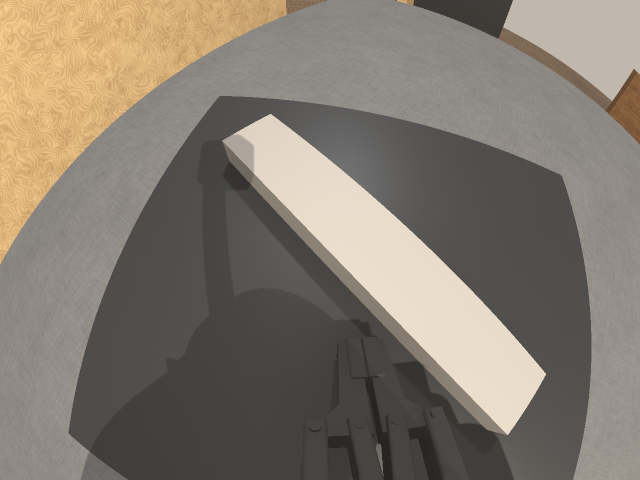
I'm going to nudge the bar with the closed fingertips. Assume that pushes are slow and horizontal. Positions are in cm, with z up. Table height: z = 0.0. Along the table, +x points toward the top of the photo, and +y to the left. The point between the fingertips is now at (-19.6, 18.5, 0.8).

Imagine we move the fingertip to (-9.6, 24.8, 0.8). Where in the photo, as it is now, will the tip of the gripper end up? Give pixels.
(248, 177)

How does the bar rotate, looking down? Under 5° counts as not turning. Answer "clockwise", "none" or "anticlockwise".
none
